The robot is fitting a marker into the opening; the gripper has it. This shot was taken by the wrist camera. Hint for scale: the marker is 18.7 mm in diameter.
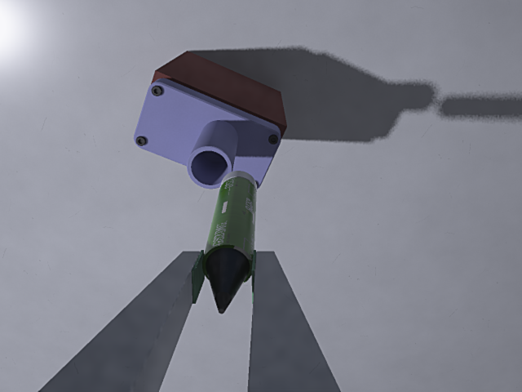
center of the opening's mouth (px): [209, 168]
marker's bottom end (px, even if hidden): [238, 186]
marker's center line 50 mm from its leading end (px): [232, 235]
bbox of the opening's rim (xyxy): [191, 150, 228, 185]
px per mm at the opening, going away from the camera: 1.8
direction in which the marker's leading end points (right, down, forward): [0.00, -0.42, 0.91]
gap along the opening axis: 6.1 mm
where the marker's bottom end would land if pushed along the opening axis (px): [239, 182]
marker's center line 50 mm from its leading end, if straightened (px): [232, 236]
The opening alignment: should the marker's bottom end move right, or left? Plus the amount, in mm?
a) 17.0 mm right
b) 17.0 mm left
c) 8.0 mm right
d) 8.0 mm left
b
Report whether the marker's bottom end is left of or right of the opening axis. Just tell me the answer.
right
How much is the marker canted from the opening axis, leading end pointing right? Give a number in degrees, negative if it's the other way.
0
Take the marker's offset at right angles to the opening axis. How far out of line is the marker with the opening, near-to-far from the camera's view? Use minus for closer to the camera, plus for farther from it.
+3.8 mm
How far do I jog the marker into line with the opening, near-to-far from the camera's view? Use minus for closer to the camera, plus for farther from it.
-3.8 mm
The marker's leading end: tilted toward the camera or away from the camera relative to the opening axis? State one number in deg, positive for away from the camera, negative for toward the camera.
0
